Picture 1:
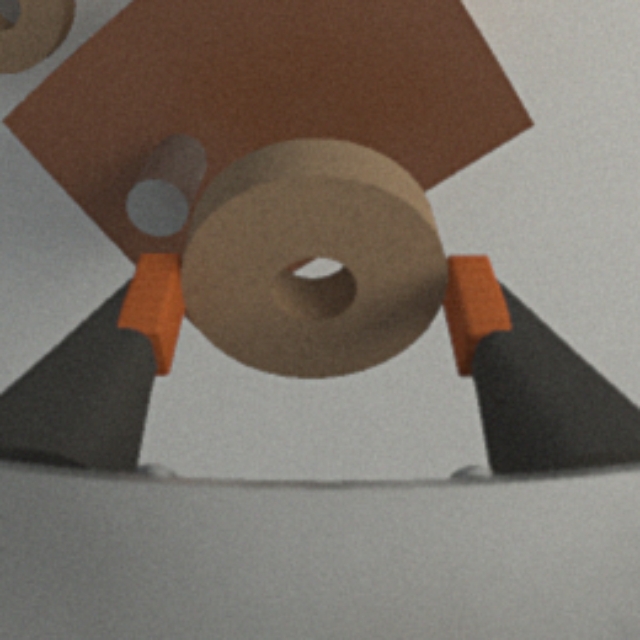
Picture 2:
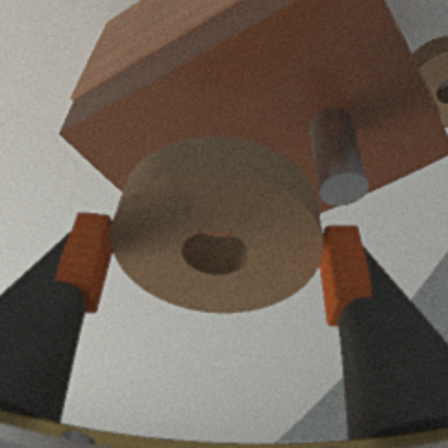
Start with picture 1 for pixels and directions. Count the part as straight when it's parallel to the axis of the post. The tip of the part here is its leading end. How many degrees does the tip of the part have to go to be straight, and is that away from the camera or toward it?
7°, away from the camera
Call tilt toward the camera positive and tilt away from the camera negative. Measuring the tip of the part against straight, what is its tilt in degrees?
+7°
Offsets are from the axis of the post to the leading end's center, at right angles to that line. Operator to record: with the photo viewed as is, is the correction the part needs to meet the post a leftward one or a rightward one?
Leftward
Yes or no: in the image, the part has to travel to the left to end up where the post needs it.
Yes
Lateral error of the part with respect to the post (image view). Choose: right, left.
Right
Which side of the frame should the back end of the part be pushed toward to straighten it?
Left
